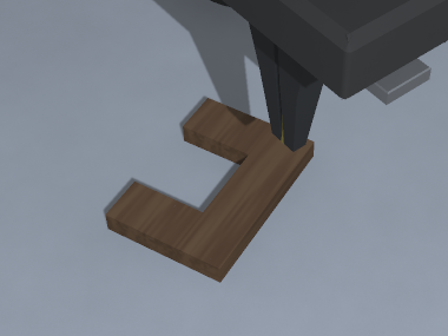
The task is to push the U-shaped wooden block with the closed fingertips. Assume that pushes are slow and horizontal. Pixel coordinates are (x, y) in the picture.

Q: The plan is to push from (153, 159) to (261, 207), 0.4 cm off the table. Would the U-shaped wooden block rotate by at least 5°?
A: No
